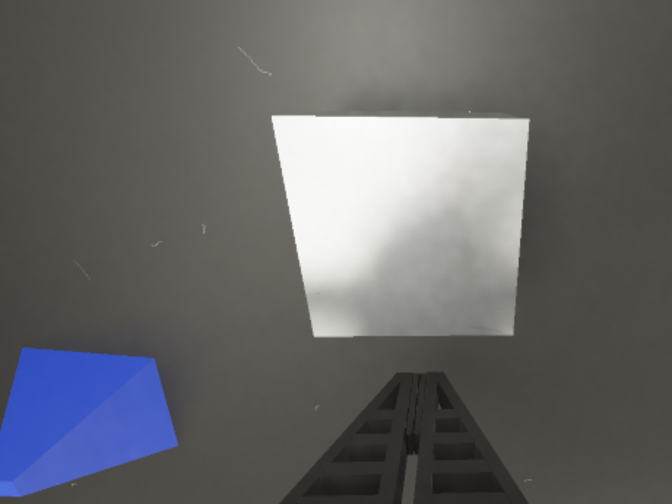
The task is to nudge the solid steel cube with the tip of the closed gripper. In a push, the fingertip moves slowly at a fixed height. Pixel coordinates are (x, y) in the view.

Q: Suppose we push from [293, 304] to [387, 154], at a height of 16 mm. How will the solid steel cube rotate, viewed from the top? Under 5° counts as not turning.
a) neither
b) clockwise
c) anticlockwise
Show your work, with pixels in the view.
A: In the view, it goes mostly up.
The center of mass is at [417, 212]. Projected to the push's height, it's at [420, 204].
The push's line passes left of the center of mass.
Pushing up, left of the center of mass, turns it clockwise.
Answer: b
